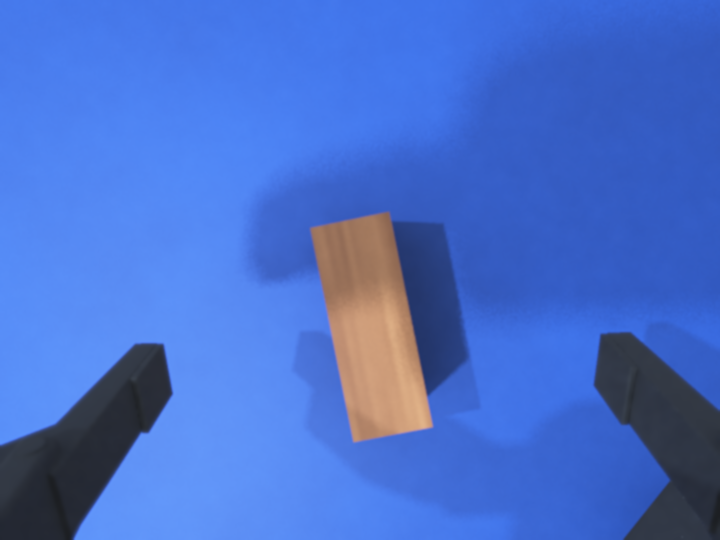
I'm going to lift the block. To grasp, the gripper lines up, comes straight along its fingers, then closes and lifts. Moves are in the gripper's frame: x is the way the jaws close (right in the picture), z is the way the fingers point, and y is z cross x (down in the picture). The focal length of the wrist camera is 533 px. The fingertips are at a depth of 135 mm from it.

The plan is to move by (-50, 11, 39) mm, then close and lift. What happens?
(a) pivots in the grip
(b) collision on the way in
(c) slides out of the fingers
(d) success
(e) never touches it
b

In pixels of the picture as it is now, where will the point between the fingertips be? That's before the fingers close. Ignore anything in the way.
(228, 335)

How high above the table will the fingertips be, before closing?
15 mm
